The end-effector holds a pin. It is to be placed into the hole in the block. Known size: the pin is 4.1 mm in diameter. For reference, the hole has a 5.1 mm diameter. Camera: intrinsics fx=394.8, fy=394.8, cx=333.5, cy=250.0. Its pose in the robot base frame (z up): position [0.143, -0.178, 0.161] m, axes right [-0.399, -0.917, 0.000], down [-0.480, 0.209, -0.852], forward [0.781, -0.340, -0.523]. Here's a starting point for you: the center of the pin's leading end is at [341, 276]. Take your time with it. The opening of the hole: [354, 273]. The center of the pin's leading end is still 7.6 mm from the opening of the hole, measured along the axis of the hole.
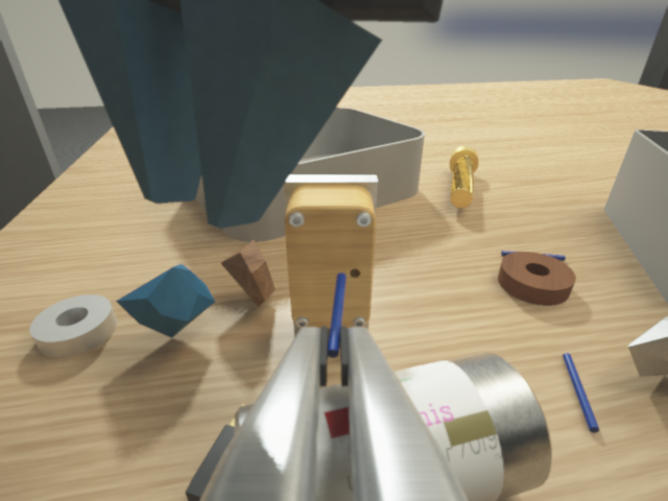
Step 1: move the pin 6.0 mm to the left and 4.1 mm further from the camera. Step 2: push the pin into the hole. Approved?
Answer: Not yet. That move goes the wrong way. Swing the pin's tail end 5° to the right, pivoting on its tip. Move the pin 6.0 mm to the right and 4.1 mm further from the camera. Then guide it straight in.

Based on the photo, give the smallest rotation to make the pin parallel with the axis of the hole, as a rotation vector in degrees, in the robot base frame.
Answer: [0, 0, 5]

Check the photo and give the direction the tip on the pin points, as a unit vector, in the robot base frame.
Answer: [0.88, -0.47, 0.00]

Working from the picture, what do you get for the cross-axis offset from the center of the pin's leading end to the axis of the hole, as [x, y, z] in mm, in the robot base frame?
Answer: [-2.5, -5.7, -3.7]

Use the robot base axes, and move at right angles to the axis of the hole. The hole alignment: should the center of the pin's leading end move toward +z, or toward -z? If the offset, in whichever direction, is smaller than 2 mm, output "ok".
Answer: -z

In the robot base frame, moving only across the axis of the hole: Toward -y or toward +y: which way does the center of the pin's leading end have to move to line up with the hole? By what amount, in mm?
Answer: -y, 5.7 mm

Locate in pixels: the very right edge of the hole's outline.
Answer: [360, 273]

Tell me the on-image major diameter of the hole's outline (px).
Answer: 11 px

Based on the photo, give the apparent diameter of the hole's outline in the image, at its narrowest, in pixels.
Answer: 9 px

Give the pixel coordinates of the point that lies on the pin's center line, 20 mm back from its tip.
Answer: [338, 306]

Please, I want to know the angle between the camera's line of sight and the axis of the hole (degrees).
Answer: 35°

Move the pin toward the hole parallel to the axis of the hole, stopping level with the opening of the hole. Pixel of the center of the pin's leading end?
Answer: [341, 266]
